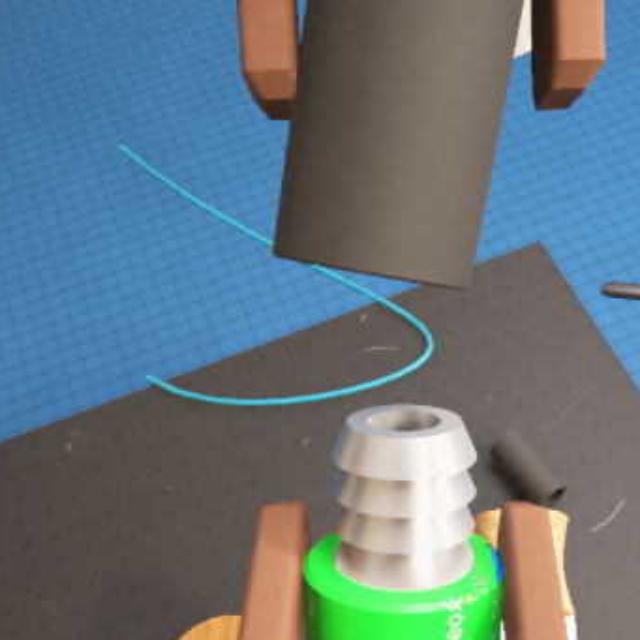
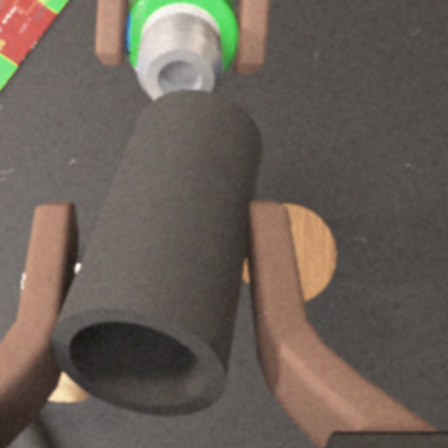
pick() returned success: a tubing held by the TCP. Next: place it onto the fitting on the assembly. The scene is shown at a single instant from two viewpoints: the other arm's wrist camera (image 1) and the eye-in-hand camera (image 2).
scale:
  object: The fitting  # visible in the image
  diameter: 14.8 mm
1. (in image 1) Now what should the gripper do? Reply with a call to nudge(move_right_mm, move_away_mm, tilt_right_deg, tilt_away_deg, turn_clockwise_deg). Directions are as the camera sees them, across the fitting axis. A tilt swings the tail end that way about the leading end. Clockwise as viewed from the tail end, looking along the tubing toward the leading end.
nudge(3.2, -2.6, -10, -6, 0)
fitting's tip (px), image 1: (404, 420)
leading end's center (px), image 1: (371, 273)
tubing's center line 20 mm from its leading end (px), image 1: (407, 54)
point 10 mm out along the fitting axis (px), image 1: (404, 320)
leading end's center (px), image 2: (198, 141)
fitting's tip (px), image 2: (179, 80)
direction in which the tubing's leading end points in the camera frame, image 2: [0.22, -0.62, 0.76]
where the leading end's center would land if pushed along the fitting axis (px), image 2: (197, 94)
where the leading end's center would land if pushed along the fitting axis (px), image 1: (372, 413)
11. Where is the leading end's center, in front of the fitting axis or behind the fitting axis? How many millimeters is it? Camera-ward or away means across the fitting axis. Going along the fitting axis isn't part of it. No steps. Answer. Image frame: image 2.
behind, 3 mm
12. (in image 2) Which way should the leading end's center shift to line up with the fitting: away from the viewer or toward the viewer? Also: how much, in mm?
toward, 3 mm
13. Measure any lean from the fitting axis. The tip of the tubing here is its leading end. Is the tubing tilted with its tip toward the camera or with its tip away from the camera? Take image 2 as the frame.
It's tilted 5° with its tip toward the camera.
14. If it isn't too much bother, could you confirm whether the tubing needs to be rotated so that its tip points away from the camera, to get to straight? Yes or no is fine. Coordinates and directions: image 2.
Yes
